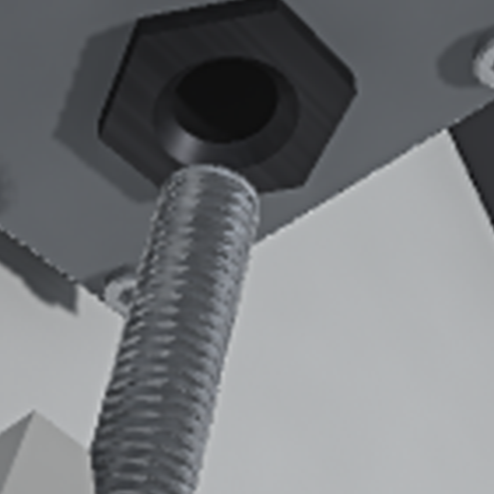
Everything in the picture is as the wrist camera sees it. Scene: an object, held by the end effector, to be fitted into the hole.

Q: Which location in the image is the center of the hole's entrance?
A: (225, 116)

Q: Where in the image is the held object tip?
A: (211, 199)

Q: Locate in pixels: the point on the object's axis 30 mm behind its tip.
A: (147, 451)

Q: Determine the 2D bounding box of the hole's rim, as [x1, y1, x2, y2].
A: [172, 73, 279, 156]

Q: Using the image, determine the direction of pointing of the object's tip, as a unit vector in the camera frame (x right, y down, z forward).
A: [0.21, -0.85, 0.49]

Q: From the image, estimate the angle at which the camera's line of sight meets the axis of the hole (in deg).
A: 42 deg

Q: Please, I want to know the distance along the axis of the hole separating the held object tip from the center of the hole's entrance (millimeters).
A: 10 mm

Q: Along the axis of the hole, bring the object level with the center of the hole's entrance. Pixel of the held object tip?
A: (206, 127)

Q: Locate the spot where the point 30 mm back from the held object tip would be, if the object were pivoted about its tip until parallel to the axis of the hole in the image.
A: (227, 451)

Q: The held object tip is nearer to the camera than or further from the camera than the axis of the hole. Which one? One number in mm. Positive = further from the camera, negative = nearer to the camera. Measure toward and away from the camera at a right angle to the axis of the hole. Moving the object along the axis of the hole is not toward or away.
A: 1

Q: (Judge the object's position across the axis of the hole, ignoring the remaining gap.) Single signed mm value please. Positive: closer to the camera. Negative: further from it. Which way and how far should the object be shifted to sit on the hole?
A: 1

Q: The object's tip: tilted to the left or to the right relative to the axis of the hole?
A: Right

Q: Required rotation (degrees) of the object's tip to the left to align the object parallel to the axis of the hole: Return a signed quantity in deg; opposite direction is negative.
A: 13
